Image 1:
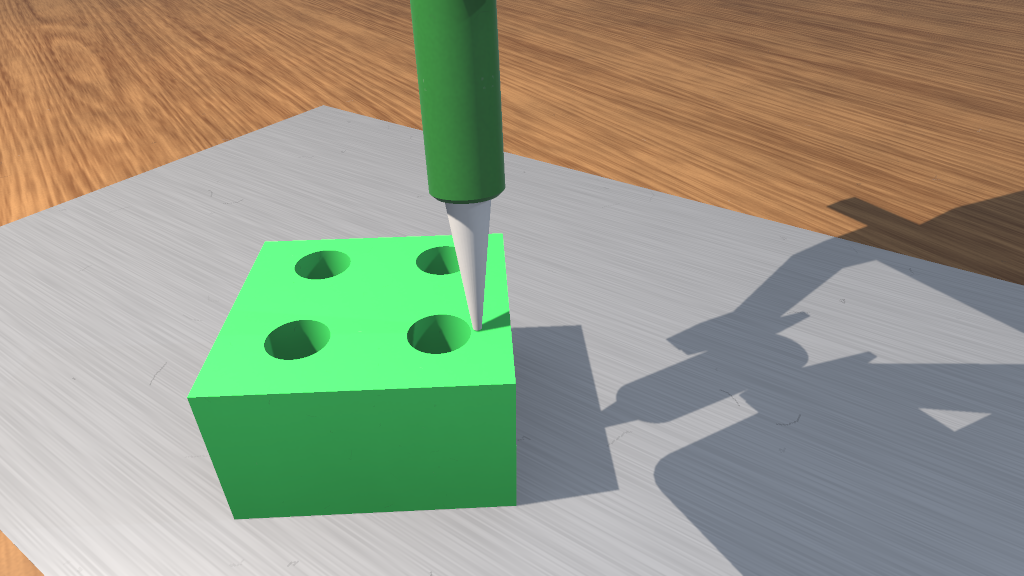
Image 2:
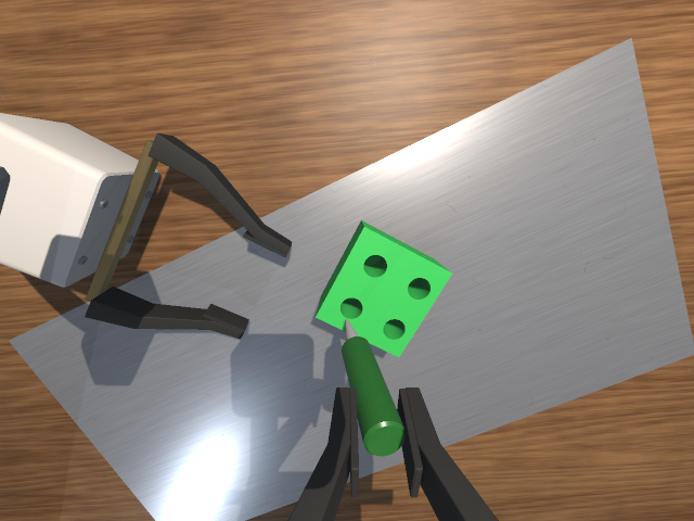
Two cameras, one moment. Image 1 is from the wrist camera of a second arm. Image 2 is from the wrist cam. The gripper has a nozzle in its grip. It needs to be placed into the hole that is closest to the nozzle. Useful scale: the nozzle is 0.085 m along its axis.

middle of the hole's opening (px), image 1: [439, 333]
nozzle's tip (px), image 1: [477, 328]
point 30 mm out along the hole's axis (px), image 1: [427, 207]
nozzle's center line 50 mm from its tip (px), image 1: [459, 87]
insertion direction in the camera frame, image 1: [0.01, 0.82, 0.57]
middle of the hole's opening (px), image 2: [351, 308]
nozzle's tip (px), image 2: [346, 320]
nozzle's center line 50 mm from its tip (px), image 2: [363, 373]
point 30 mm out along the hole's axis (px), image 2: [352, 331]
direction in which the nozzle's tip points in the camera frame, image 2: [-0.16, -0.29, 0.95]
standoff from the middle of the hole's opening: 0.3 mm
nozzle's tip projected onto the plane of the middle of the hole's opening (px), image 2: [346, 320]
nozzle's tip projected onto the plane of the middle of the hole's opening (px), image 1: [477, 329]

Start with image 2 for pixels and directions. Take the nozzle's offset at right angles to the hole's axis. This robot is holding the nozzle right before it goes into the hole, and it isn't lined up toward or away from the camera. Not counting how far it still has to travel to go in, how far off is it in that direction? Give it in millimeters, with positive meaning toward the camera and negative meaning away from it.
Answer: -7.7 mm

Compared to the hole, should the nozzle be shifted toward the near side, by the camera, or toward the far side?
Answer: Toward the near side, 7.7 mm.

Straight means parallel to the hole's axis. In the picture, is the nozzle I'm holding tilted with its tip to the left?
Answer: Yes

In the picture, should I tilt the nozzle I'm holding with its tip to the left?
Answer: No

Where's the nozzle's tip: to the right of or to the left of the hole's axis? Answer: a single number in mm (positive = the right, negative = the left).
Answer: -3.2

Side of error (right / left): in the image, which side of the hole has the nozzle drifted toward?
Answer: Left

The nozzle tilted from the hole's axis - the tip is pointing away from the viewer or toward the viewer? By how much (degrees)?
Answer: toward, 3 degrees

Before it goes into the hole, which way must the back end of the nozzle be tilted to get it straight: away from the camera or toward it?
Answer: The back end must be tilted 3° toward the camera.

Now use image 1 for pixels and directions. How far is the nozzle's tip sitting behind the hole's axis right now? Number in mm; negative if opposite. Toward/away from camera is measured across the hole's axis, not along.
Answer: 0.5

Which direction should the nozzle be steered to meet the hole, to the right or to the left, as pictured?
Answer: It should be steered to the left.

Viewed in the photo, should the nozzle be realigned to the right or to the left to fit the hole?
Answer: Left
